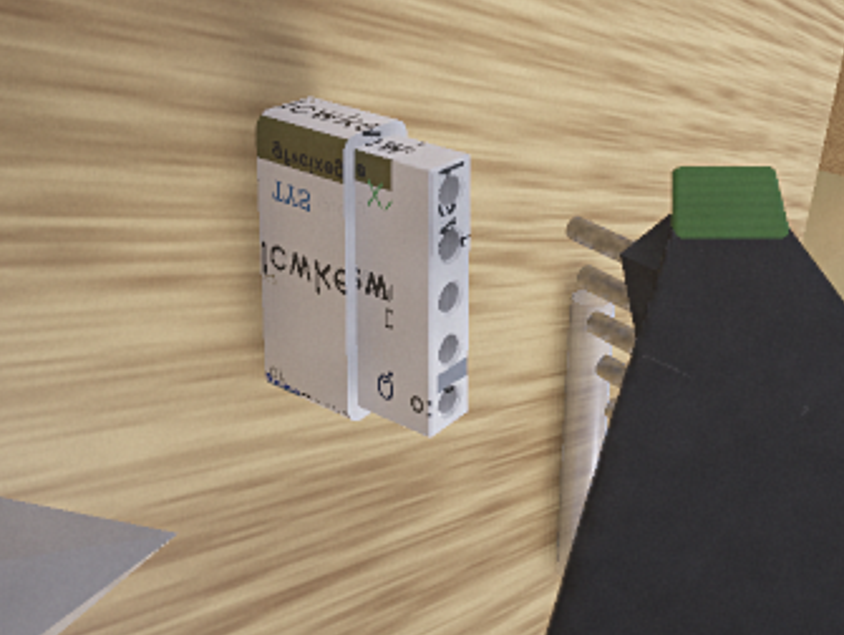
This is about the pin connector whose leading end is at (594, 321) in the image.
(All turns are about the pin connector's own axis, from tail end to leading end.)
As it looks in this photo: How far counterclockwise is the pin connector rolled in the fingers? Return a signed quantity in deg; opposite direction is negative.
11.8

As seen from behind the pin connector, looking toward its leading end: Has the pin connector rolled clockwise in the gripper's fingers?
No
